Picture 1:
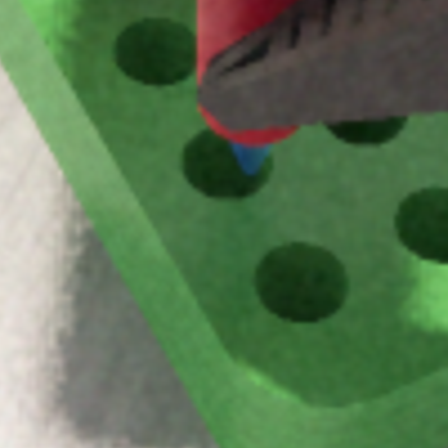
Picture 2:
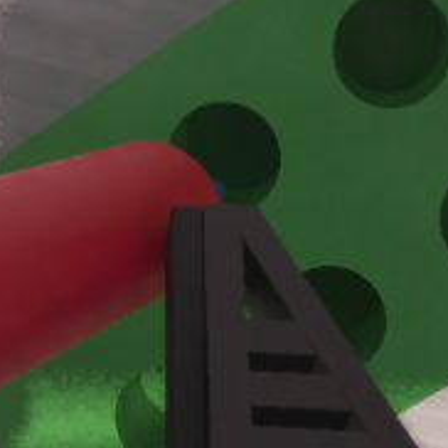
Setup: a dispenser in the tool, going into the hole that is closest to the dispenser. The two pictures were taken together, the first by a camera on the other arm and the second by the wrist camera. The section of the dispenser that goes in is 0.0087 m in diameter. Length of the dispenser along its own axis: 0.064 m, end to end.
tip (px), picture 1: [250, 168]
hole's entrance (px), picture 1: [226, 162]
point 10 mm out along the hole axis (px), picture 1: [231, 108]
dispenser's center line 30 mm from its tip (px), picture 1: [258, 42]
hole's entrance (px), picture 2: [222, 159]
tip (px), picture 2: [215, 190]
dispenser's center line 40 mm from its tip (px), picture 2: [45, 257]
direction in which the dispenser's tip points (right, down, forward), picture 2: [0.35, -0.21, 0.91]
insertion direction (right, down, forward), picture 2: [0.16, -0.24, 0.96]
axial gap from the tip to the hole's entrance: 0.3 mm
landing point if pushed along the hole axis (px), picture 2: [216, 189]
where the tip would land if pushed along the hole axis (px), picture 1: [250, 169]

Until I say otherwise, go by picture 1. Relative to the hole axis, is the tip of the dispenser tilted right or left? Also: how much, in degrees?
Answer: right, 1°

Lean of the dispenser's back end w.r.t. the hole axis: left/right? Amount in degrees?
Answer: left, 1°

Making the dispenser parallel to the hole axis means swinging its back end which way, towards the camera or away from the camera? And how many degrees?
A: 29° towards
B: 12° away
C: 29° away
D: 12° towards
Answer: B

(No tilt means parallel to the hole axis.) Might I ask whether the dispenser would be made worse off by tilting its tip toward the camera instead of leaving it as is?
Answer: No

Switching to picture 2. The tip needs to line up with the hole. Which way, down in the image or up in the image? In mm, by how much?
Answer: up, 2.7 mm

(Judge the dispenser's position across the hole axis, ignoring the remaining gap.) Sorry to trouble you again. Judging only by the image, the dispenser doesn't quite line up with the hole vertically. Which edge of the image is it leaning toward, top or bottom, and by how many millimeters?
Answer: Bottom, 2.7 mm
